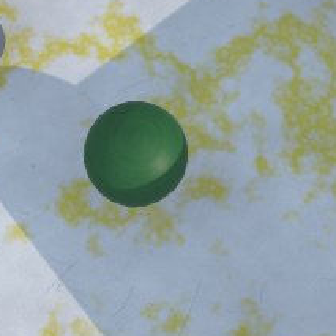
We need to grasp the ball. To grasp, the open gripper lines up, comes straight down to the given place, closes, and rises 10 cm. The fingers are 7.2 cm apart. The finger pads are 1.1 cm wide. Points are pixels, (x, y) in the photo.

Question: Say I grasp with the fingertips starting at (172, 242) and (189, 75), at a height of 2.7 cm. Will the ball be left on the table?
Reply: Yes
